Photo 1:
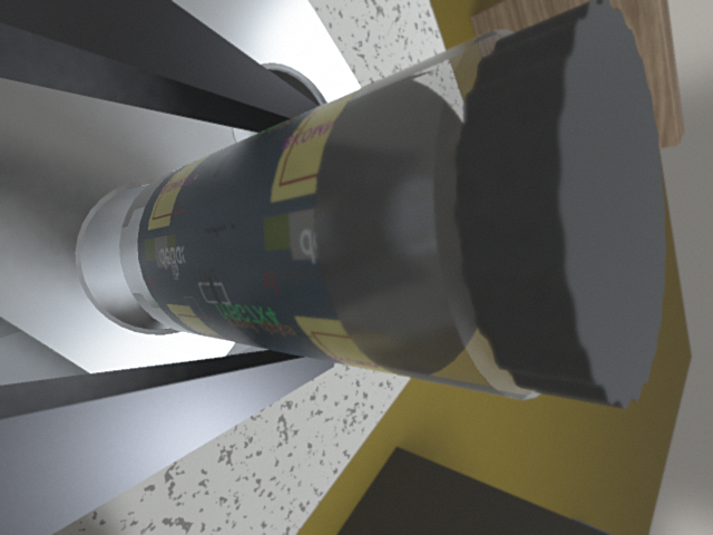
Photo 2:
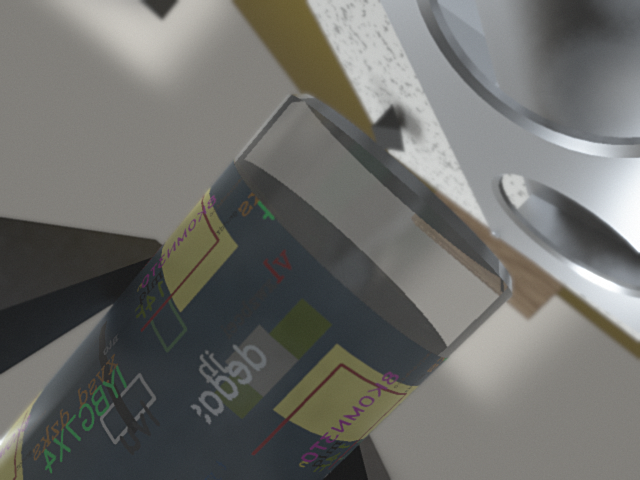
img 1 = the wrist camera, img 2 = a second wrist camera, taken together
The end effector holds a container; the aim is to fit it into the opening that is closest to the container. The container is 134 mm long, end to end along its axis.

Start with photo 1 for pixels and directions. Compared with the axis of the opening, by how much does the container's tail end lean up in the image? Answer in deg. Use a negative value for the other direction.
1
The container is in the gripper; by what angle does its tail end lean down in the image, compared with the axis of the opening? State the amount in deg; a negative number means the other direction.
-1
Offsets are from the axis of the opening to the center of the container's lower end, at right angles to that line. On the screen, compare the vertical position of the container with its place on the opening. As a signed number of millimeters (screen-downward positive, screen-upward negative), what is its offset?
-1.5 mm
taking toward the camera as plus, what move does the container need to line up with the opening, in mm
+1.3 mm
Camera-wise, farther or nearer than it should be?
Farther
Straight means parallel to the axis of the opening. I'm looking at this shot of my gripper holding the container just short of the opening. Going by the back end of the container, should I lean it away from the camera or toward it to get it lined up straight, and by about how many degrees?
Toward the camera, 3°
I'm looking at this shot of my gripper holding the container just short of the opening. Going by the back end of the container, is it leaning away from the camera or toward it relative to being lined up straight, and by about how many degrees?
Away from the camera, 3°
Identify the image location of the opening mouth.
(167, 257)
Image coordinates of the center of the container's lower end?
(207, 251)
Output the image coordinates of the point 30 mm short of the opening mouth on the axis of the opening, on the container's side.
(194, 256)
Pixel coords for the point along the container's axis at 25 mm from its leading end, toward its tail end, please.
(243, 247)
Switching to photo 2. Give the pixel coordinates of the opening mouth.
(533, 41)
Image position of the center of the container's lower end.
(401, 188)
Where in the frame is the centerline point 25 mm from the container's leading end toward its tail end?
(323, 272)
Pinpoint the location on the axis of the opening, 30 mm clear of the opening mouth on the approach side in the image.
(427, 151)
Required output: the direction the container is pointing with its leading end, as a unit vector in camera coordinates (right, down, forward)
[0.67, -0.73, -0.14]
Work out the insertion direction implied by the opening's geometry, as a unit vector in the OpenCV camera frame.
[0.68, -0.72, -0.09]
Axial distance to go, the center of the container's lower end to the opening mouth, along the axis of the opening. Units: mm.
39.1 mm
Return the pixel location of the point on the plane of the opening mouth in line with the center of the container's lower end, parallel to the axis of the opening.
(535, 48)
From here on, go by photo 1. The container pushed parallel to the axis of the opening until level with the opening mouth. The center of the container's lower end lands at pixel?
(170, 253)
